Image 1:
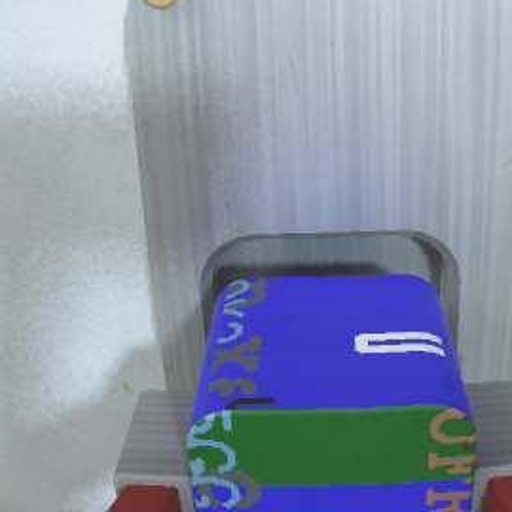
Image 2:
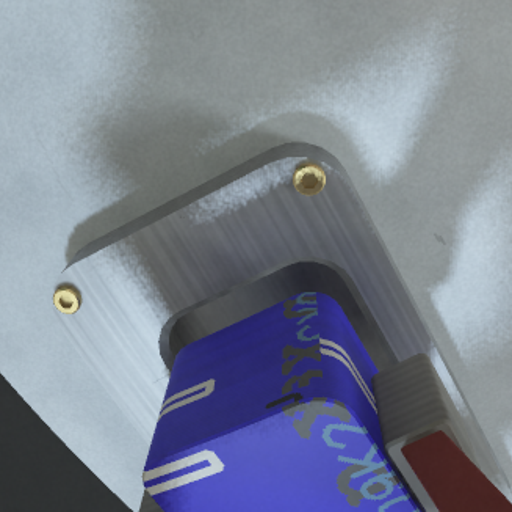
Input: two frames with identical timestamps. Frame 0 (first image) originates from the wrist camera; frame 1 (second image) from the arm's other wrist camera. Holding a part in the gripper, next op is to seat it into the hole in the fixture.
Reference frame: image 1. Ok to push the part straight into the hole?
Yes. It's lined up and straight, so guide it straight in.

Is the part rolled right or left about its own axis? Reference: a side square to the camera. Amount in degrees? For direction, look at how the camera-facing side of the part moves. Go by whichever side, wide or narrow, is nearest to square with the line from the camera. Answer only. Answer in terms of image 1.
0°
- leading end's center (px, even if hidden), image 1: (330, 396)
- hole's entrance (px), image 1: (332, 372)
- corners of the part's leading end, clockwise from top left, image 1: (215, 279), (438, 273), (428, 489), (237, 494)
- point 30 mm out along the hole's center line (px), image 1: (338, 498)
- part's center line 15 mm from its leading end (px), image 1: (332, 458)
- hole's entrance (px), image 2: (297, 389)
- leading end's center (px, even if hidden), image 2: (299, 408)
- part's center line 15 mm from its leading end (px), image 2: (301, 460)
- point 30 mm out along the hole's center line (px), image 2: (297, 494)
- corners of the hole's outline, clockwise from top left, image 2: (152, 332), (325, 250), (430, 433), (274, 496)
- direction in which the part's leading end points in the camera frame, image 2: [-0.02, -0.22, 0.97]
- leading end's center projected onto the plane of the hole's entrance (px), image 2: (299, 388)
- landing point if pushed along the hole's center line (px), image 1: (329, 372)
